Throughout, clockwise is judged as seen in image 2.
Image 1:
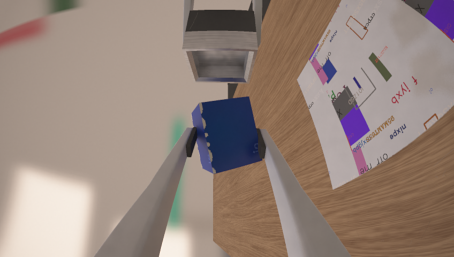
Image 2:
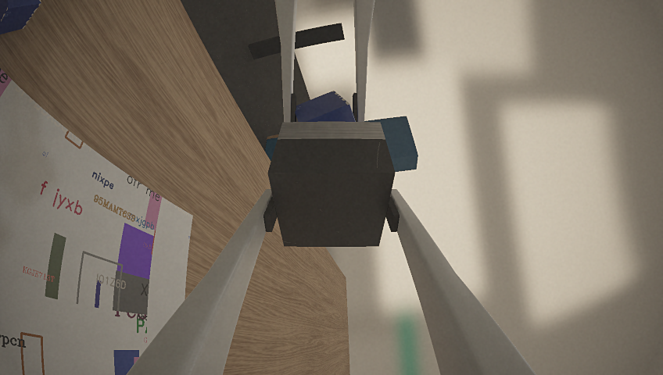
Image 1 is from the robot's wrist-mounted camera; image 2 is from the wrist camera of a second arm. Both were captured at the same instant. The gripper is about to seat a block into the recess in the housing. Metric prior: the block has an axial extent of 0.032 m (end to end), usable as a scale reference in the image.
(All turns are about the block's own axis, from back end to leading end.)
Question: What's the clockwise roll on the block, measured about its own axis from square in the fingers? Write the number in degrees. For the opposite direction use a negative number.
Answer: -19
